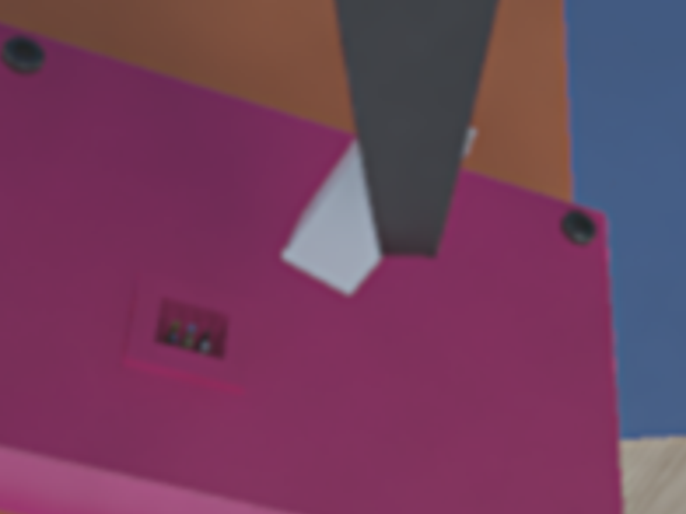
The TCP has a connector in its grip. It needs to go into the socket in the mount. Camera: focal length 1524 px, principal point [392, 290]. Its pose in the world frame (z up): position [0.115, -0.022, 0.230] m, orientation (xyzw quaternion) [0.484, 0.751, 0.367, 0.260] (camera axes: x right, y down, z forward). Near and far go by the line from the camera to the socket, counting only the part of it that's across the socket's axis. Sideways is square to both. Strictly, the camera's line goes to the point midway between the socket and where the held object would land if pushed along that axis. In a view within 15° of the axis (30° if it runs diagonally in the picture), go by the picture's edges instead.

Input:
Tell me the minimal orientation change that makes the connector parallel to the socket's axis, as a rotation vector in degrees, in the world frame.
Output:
[0, -8, -1]

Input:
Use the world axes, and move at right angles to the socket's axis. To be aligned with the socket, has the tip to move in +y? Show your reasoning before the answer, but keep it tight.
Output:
Move right ≈ -8.7 mm, along [0.00, 0.94, 0.35]
Move away from the camera ≈ -2.0 mm, along [0.00, 0.35, -0.94]
y: -8.7 × 0.94 + -2.0 × 0.35 = -8.9 mm
Final answer: No

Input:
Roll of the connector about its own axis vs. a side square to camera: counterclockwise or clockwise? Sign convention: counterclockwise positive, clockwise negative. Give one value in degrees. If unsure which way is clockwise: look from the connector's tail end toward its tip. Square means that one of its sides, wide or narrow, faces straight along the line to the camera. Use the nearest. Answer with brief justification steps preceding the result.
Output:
Across its tip, its midline runs from [292, 236] to [358, 273]
Square to the camera, that would run from [295, 231] to [355, 277]
So it's rolled about 10° counterclockwise
Final answer: 10

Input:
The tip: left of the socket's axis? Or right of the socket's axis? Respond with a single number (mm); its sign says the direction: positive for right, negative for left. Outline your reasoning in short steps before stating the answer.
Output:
Tip at [325, 254], socket at [192, 328]
Gap along the axis ≈ 21.9 mm
Pushed straight in, it lands at [260, 353]
Its miss has a component of 71.3 px right
Scale that way ≈ 8.22 px/mm
Offset = 71.3 / 8.22 = 8.7 mm
Final answer: 8.7

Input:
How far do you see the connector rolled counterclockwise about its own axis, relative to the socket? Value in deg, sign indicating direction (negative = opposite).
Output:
-16

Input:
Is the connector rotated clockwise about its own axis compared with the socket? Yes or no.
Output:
Yes

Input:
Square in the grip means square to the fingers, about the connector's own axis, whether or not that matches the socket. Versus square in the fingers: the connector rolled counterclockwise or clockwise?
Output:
Clockwise

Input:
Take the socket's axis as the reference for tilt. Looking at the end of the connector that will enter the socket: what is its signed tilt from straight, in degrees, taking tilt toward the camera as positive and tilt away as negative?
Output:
-8°

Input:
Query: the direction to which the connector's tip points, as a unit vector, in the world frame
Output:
[0.99, 0.01, -0.14]
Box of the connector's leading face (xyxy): [281, 214, 368, 295]
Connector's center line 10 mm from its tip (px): [357, 213]
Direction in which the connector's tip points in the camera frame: [-0.38, 0.42, 0.82]
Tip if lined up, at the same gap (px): [251, 225]
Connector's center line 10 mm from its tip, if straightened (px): [359, 203]
